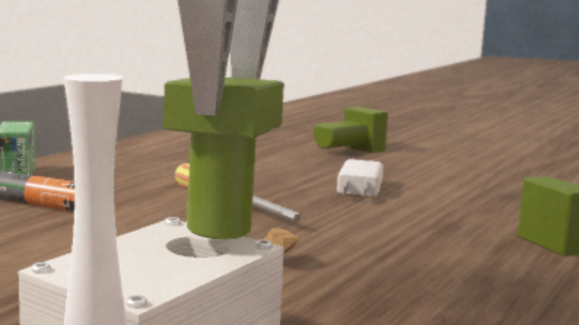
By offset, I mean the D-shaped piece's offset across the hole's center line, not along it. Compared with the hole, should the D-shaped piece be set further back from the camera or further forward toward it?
Further forward
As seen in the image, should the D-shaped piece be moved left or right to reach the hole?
Left
